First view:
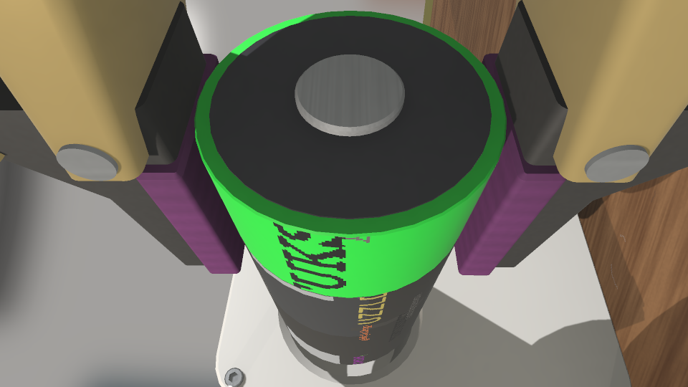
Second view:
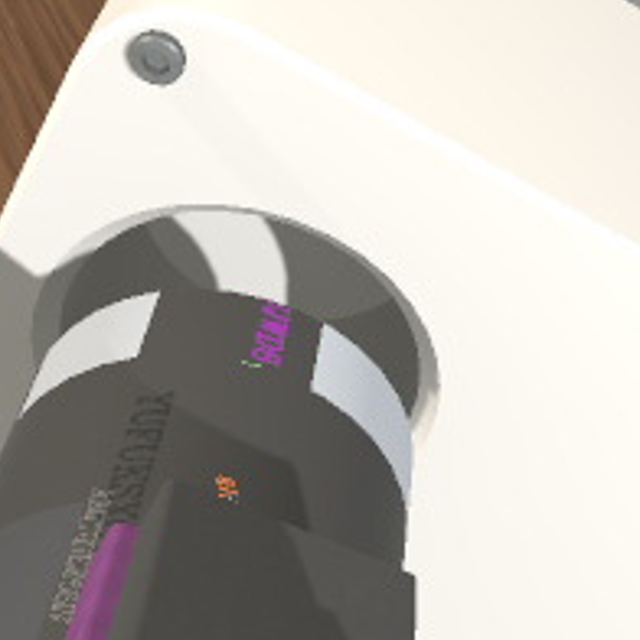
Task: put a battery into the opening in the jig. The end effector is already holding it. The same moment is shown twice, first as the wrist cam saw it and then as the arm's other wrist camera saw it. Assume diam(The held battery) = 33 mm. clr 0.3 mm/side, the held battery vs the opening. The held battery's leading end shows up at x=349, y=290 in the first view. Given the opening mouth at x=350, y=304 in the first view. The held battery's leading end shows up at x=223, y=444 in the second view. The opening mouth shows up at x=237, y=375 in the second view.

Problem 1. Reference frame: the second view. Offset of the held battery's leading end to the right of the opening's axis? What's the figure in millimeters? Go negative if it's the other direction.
0.5
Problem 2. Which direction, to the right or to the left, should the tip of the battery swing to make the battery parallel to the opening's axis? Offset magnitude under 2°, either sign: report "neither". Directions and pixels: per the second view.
neither
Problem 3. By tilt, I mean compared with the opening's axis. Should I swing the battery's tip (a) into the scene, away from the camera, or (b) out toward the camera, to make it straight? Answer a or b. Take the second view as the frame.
b
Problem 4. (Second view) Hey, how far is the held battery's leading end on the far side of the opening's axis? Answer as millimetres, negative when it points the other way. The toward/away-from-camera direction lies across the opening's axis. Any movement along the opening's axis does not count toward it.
-1.0
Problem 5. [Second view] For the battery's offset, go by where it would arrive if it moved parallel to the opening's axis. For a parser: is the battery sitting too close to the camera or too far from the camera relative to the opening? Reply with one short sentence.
It is too close to the camera.
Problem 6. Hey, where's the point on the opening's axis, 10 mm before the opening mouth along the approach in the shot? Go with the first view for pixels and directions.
x=353, y=292
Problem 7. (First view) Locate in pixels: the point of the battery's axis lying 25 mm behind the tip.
x=349, y=244
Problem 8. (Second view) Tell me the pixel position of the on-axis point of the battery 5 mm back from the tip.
x=213, y=482
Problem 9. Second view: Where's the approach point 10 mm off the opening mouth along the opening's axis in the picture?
x=216, y=448
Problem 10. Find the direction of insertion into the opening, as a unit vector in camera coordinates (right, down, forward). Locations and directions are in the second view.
[0.03, -0.67, 0.75]
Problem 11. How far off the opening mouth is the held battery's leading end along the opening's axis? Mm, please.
10.4 mm
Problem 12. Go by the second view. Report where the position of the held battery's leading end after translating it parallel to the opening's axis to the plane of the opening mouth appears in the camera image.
x=244, y=368
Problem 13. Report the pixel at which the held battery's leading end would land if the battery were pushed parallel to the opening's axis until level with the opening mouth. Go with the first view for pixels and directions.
x=346, y=303
